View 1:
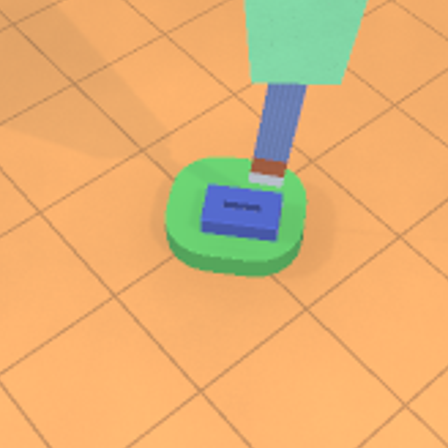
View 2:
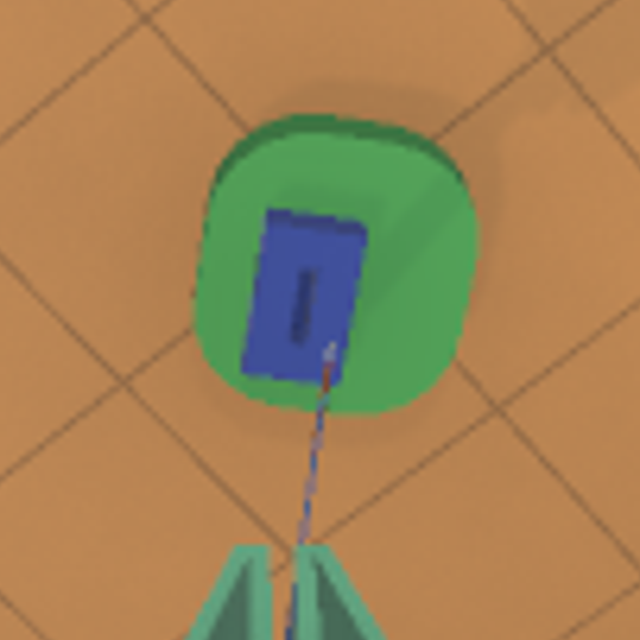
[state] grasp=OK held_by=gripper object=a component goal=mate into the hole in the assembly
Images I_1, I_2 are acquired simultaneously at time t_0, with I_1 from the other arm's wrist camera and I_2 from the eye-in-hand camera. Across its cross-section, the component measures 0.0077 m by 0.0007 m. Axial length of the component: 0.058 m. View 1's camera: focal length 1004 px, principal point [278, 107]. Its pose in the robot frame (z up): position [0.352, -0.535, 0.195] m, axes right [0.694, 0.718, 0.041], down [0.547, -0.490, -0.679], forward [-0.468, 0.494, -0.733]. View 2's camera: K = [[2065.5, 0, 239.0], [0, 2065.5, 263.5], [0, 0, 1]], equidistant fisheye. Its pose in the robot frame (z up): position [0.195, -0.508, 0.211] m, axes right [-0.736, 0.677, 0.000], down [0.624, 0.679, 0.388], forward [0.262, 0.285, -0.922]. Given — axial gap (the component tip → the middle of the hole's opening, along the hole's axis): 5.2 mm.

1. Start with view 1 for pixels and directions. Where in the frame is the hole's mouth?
[242, 205]
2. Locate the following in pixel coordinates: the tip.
[264, 183]
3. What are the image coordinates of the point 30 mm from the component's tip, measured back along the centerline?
[283, 105]
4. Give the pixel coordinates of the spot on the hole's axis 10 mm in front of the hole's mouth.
[243, 178]
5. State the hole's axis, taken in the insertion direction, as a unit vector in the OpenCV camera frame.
[-0.04, 0.68, 0.73]
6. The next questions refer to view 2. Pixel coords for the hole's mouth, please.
[303, 308]
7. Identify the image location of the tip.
[327, 372]
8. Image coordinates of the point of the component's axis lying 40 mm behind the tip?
[292, 604]
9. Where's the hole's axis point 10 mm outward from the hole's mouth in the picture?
[306, 348]
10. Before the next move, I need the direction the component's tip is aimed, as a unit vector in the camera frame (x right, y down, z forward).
[0.11, -0.47, 0.88]
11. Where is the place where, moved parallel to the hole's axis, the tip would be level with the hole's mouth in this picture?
[325, 351]
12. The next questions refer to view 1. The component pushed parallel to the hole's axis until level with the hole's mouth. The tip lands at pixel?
[264, 197]
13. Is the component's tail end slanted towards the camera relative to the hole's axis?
yes
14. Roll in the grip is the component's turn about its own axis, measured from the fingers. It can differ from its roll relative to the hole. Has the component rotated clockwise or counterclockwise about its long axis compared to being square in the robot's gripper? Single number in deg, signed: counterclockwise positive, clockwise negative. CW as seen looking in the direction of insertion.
-6.8
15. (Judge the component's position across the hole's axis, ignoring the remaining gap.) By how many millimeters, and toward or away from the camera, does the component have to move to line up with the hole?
2.5 mm toward the camera.
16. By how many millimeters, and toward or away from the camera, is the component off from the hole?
2.5 mm away from the camera.
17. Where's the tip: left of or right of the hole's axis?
right
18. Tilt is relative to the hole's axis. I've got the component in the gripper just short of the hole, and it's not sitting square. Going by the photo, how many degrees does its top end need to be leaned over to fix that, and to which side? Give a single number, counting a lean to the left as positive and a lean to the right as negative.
5.4°
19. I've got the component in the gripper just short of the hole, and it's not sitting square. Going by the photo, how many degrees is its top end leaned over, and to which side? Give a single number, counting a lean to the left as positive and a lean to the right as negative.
-5.4°
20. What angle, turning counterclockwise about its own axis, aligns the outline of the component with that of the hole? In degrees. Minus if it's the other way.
-1.4
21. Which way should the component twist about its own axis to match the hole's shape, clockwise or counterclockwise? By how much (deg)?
clockwise, 1.4 deg
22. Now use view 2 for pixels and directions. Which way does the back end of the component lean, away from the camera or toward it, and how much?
Away from the camera, 4.6 degrees.
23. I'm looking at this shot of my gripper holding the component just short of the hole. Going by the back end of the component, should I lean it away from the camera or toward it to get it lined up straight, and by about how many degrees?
Toward the camera, 4.6°
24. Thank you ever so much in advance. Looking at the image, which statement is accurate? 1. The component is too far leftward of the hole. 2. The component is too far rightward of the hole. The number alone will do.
2
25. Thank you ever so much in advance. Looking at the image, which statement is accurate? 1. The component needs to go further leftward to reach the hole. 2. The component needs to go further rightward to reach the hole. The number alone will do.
1
